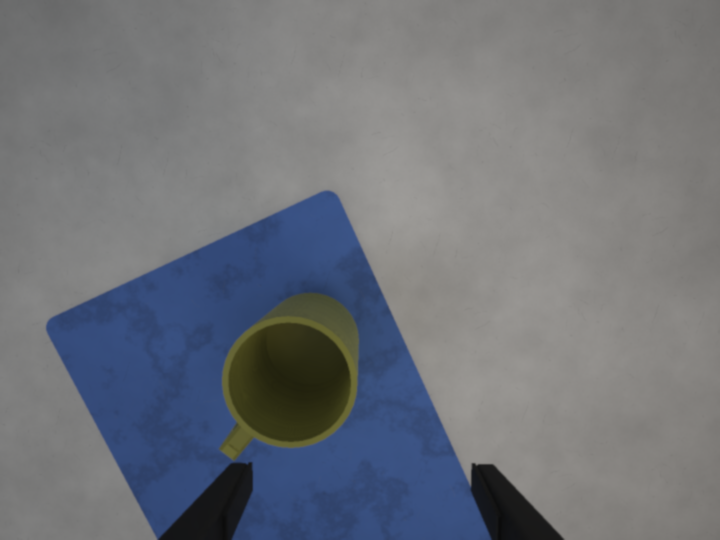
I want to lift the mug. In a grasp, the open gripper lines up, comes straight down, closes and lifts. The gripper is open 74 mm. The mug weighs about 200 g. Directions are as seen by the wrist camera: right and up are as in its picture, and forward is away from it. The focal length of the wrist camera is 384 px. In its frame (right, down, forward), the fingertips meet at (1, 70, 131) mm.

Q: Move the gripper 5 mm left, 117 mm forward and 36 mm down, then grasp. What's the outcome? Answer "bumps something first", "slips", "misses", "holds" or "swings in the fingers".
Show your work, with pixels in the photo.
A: Open fingertips: (295, 434) and (410, 434)
Their height above the table: 55 mm
Way in: clear.
Between the pads: nothing. They close 5 mm to the side of it.
Answer: misses

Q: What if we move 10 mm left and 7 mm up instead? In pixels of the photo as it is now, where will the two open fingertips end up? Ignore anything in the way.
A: (223, 455) and (440, 456)

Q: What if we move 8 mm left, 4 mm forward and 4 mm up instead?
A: (233, 458) and (445, 459)

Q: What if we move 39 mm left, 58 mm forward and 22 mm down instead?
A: (206, 457) and (357, 458)
